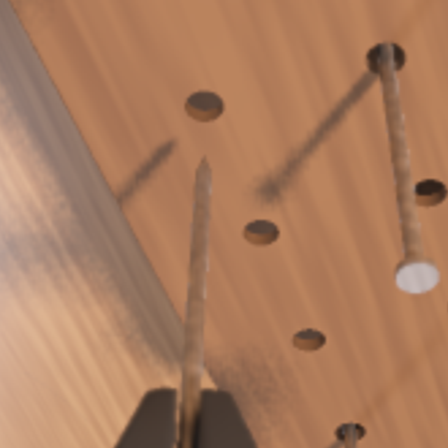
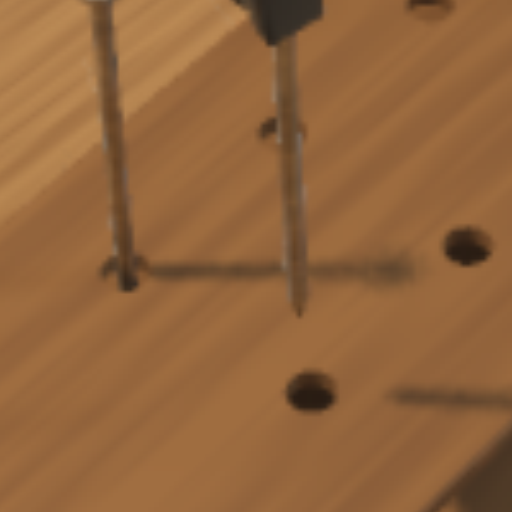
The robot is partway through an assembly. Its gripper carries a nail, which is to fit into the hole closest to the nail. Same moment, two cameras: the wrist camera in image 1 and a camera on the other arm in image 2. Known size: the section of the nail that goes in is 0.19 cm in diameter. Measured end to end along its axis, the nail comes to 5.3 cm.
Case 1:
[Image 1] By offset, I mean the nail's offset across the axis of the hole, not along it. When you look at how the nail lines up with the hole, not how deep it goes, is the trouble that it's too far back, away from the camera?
No

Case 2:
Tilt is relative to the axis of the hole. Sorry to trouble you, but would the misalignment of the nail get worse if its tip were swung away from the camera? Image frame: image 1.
Yes

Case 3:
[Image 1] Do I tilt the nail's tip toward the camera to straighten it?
Yes.

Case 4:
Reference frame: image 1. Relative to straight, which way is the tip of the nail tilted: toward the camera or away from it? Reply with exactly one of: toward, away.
away
